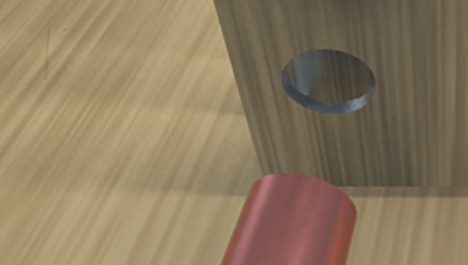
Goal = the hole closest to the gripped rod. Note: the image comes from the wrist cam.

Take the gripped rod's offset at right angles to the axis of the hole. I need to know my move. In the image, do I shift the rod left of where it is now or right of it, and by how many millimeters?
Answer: Right of it, 0.7 mm
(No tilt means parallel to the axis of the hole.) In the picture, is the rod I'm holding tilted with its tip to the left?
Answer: No
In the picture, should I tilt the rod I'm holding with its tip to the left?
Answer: Yes
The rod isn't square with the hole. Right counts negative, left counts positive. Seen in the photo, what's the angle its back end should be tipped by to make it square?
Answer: -7°
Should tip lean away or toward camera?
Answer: away
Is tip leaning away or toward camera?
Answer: toward
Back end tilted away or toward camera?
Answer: away
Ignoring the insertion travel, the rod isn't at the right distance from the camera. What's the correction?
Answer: Move it farther from the camera.
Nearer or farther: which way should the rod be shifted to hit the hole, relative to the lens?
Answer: Farther
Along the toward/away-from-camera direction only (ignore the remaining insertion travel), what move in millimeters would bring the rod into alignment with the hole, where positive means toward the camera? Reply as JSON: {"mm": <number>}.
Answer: {"mm": -3.5}
